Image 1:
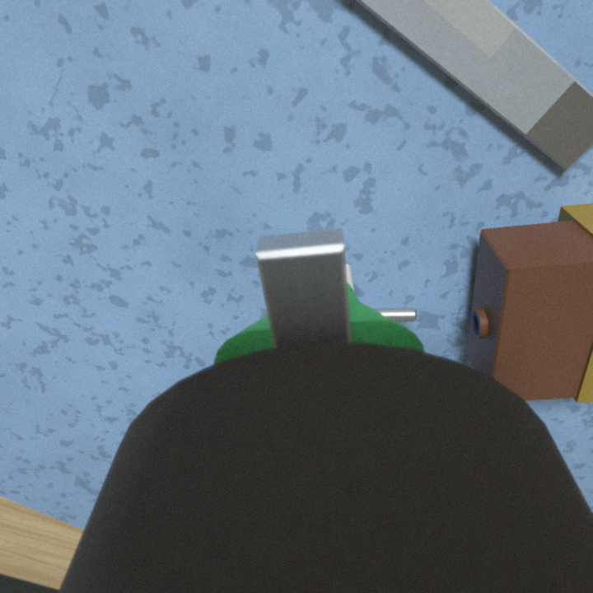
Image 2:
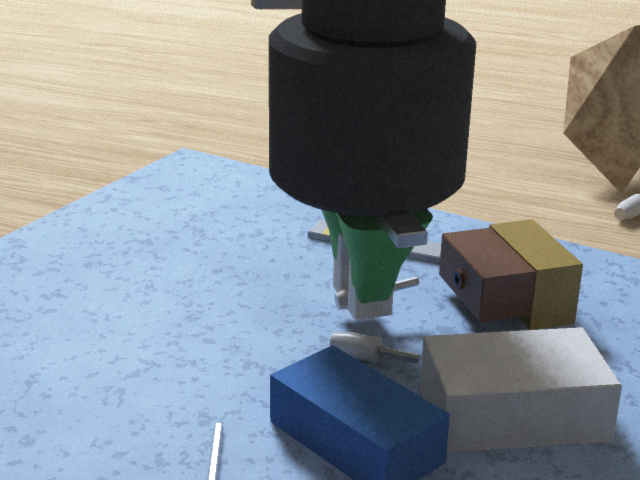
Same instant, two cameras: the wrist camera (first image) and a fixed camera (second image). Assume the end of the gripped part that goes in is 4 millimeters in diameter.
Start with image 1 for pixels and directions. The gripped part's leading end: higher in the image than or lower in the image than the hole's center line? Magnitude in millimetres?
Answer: 3.9 mm higher
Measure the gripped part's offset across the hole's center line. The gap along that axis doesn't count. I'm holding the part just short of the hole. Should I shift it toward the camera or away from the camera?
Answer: I should shift it away from the camera.
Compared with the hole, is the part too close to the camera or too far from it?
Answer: Too close
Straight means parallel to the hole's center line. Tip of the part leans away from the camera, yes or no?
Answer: No
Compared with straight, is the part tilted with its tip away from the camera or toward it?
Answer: It's tilted with its tip toward the camera.
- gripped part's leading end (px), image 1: (416, 314)
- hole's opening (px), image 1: (475, 323)
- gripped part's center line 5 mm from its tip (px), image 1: (398, 314)
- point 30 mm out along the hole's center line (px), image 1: (371, 331)
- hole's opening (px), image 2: (456, 279)
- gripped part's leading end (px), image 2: (418, 280)
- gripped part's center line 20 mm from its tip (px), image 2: (376, 291)
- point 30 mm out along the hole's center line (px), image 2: (394, 287)
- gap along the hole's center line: 16.9 mm
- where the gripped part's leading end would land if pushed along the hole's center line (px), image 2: (452, 276)
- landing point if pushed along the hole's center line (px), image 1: (476, 309)
